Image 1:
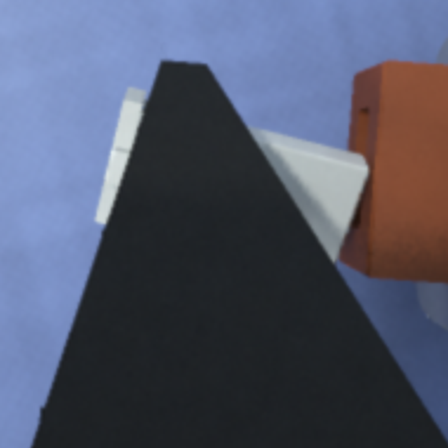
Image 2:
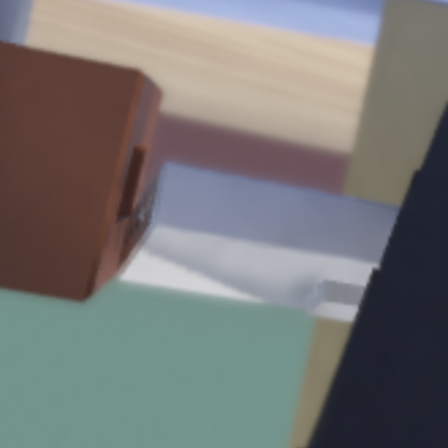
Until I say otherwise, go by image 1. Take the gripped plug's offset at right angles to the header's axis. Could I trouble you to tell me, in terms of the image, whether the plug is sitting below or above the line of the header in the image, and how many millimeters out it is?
Below, 5.3 mm
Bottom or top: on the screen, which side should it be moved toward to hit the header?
top
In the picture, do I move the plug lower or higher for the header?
Move it higher in the picture.
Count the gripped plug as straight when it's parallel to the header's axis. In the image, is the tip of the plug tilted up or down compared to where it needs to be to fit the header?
down
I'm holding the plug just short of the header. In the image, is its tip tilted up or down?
Down
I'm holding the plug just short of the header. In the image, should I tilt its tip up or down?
Up
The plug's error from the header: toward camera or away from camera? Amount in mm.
Toward camera, 2.2 mm.
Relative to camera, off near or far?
Near
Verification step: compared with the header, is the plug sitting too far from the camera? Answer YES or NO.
NO
